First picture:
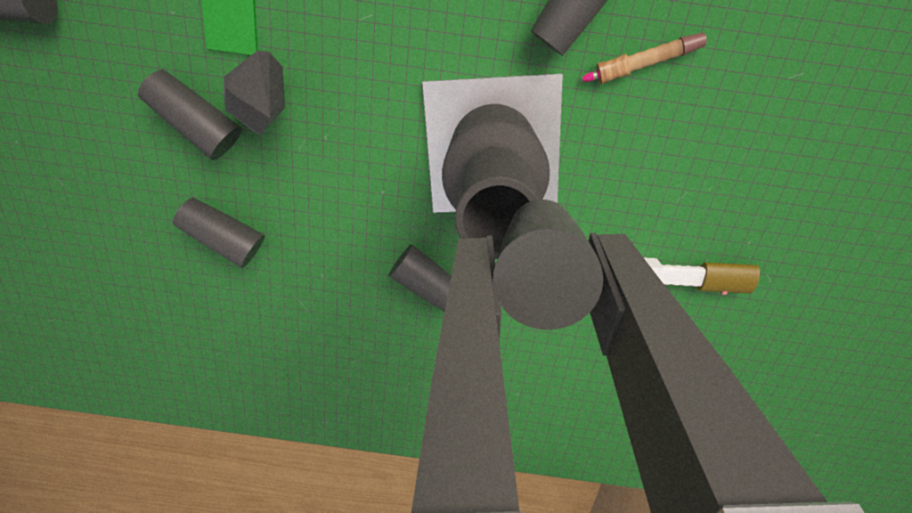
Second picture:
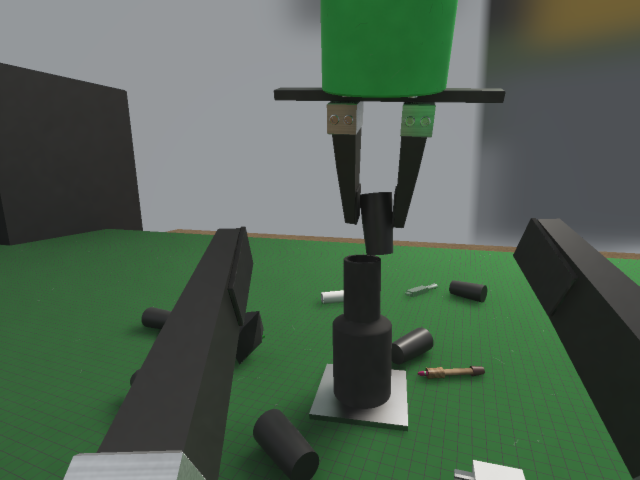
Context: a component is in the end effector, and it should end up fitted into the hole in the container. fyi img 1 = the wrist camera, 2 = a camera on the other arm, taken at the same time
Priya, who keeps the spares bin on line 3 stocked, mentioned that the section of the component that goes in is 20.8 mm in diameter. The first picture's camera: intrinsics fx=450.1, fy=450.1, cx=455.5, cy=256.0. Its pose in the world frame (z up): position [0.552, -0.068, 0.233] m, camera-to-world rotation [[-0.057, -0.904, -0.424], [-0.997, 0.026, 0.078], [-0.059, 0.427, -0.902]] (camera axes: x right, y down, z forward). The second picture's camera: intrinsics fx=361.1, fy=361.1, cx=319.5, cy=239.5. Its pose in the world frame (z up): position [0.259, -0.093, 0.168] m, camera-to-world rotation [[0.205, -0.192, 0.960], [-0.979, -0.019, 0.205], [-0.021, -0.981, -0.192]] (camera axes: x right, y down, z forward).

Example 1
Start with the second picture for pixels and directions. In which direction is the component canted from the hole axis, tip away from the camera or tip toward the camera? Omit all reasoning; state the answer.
Toward
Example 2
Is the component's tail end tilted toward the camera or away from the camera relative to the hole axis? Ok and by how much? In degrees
Away, 7.6 degrees
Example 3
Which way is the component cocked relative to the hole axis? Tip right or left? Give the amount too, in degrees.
Right, 4.4 degrees
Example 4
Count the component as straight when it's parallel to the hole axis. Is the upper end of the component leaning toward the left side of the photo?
Yes
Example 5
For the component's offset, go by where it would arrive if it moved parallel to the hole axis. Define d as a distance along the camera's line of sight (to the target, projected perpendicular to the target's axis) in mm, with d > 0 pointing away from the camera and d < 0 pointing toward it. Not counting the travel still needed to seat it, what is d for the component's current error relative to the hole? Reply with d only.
-2.8
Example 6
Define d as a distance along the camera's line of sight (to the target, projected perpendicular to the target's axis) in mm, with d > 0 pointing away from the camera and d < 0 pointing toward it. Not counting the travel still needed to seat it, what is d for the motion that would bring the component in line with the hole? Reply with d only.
2.8
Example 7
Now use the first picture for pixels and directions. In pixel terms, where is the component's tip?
x=541, y=230
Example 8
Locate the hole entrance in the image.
x=498, y=220
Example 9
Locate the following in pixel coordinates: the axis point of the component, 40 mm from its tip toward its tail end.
x=546, y=279
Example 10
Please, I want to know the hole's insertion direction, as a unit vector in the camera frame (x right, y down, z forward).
[0.06, -0.43, 0.90]
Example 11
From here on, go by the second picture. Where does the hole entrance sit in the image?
x=362, y=258
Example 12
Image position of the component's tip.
x=379, y=253
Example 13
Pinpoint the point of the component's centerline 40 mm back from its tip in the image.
x=375, y=195
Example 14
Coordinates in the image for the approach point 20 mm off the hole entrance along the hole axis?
x=362, y=230
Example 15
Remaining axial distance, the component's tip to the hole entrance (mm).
4.3 mm
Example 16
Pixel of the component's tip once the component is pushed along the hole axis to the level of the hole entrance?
x=379, y=259
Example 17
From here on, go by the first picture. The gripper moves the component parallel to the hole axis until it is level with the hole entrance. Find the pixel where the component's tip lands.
x=539, y=224
